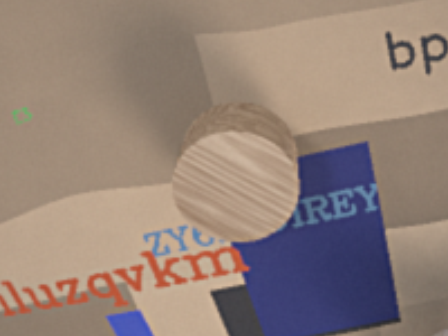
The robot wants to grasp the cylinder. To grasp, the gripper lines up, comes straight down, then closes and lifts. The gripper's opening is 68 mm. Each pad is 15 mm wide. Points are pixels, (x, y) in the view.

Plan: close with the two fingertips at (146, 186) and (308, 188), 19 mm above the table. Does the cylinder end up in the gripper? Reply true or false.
true
